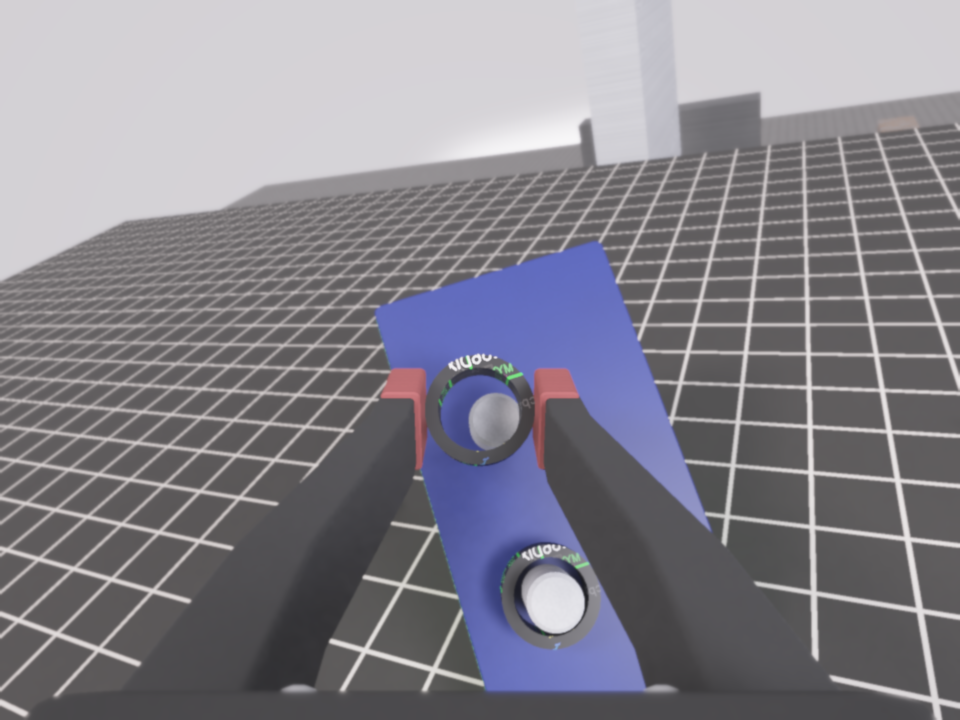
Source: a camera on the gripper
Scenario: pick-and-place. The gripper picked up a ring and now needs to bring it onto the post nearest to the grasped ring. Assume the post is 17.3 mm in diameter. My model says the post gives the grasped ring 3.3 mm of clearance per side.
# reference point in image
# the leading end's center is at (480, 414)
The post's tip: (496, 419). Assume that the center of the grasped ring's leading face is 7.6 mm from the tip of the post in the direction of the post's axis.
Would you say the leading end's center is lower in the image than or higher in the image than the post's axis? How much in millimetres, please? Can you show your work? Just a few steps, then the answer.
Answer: Leading end at (480, 414), post at (496, 419)
Gap along the axis ≈ 7.6 mm
Pushed straight on, it lands at (480, 417)
Its miss has a component of 2.4 px toward the top of the picture
Scale that way ≈ 3.15 px/mm
Offset = 2.4 / 3.15 = 0.8 mm
Answer: 0.8 mm higher
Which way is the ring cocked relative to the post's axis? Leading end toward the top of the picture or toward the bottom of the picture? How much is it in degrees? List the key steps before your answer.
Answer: Leading end at (480, 414)
10 mm back along its center line: (479, 409)
If it were straight, that would be at (480, 409)
The difference has a component of 0.0 px toward the top of the picture
At about 3.44 px/mm, that's 0.0 / 3.44 = 0.0 mm
Its tail end leans asin(0.0 / 10) = 0° that way
Answer: 0 degrees
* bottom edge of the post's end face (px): (496, 442)
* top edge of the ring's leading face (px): (480, 363)
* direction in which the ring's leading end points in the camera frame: [0.00, 0.21, 0.98]
